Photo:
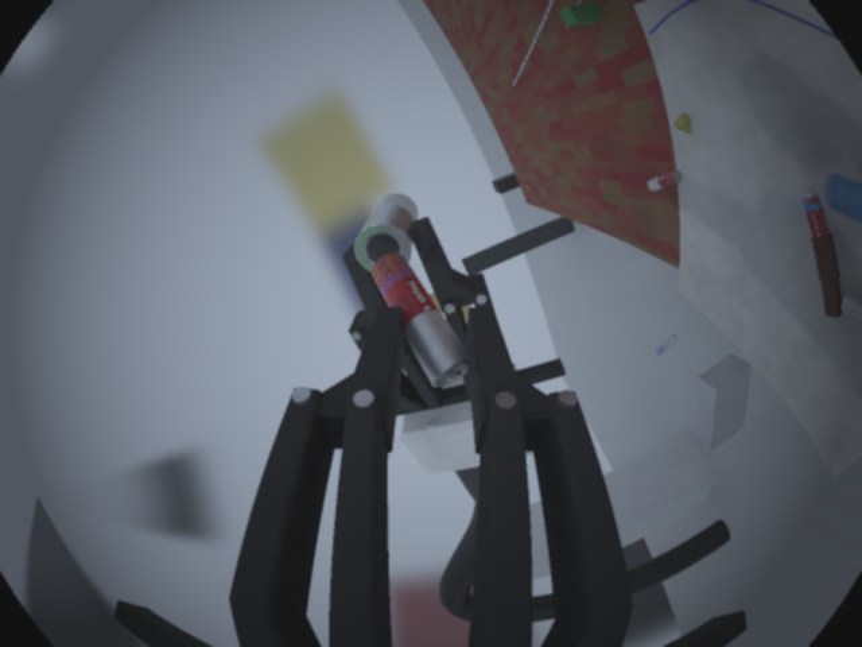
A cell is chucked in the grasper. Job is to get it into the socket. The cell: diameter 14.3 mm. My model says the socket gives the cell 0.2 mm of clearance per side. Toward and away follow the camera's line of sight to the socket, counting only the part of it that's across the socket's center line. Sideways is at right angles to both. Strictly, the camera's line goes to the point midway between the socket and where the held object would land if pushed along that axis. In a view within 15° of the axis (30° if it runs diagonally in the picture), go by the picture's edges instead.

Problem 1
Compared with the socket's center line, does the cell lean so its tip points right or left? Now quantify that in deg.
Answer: Left, 33.8 degrees
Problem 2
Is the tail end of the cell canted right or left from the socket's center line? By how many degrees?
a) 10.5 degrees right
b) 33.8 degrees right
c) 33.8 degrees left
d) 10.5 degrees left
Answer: b
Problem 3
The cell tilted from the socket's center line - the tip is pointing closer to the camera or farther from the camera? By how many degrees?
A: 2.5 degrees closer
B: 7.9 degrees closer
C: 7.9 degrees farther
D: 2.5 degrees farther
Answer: B
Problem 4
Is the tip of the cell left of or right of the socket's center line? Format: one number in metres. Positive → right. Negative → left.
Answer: 0.004
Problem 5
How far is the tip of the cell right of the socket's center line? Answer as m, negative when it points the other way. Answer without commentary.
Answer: 0.004
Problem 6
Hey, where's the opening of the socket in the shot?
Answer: (382, 250)
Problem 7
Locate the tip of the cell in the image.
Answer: (388, 266)
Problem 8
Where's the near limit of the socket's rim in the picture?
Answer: (387, 235)
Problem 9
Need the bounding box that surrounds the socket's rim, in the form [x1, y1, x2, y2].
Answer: [365, 234, 399, 266]
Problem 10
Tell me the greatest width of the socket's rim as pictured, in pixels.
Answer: 35 px
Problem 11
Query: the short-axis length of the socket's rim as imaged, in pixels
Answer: 31 px
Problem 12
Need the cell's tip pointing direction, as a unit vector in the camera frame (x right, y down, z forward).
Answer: [-0.47, -0.75, 0.47]
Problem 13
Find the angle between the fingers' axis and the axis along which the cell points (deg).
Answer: 34.6 degrees
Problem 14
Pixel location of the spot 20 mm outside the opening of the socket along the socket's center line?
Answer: (374, 274)
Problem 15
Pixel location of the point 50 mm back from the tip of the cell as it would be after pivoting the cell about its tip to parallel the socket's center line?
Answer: (363, 359)
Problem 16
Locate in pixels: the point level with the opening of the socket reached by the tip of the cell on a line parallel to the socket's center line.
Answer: (392, 253)
